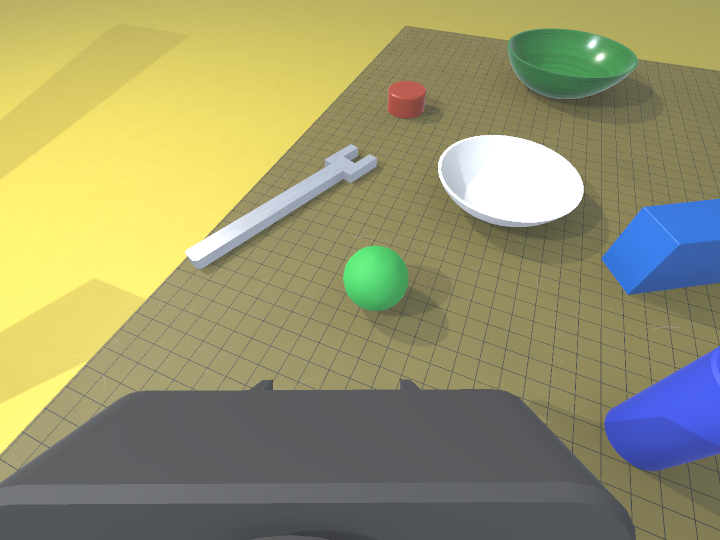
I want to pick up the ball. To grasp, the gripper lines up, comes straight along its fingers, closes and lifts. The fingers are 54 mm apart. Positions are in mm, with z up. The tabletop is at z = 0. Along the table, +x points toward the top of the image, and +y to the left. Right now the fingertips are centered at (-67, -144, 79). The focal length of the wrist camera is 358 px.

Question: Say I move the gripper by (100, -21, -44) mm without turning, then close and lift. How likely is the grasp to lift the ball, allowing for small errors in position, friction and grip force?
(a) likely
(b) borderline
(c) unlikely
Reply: b
